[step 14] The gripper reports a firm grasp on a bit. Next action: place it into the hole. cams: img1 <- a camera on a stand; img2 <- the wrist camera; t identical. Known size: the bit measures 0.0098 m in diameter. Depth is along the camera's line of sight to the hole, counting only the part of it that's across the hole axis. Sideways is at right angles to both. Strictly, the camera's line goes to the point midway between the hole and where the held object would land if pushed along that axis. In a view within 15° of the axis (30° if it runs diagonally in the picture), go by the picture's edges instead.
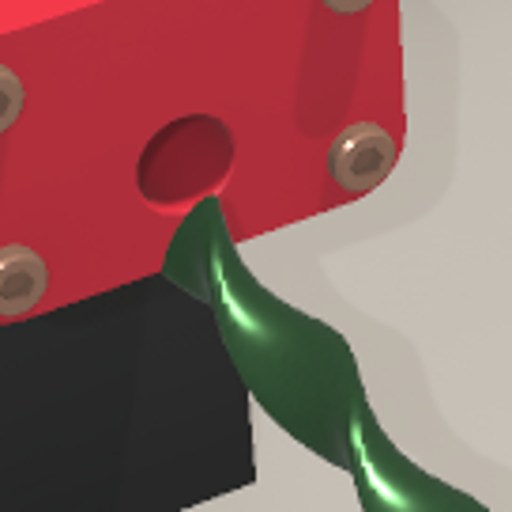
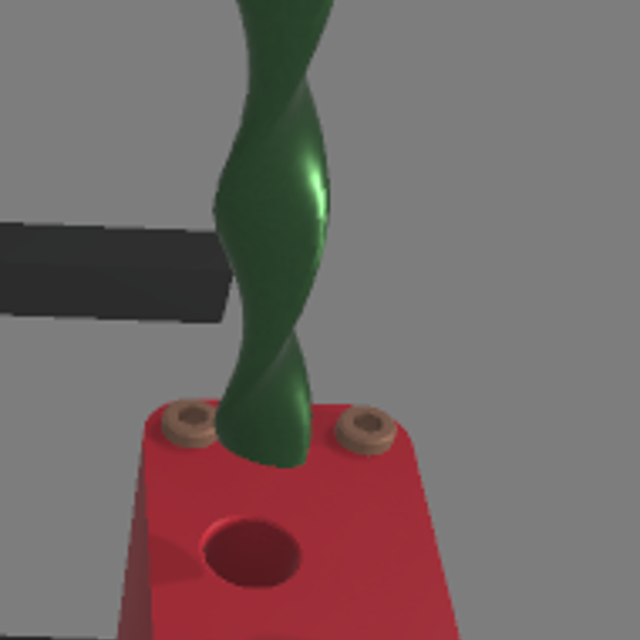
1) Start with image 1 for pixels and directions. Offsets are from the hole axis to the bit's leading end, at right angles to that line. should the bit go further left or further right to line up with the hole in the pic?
further right
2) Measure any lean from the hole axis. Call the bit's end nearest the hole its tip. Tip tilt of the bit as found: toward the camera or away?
As found, the tip is tilted 8.7° toward the camera.
